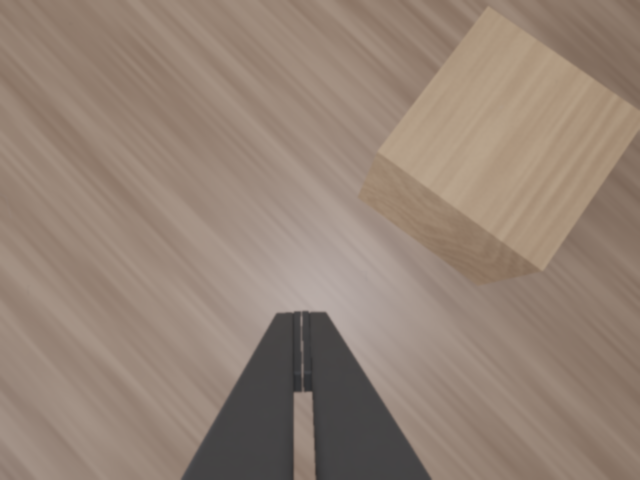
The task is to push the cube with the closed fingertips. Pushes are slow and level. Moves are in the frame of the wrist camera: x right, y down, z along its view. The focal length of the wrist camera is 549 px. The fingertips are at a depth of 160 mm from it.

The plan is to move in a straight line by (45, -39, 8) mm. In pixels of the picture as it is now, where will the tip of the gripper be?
(448, 189)

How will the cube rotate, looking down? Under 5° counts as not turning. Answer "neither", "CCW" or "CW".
neither
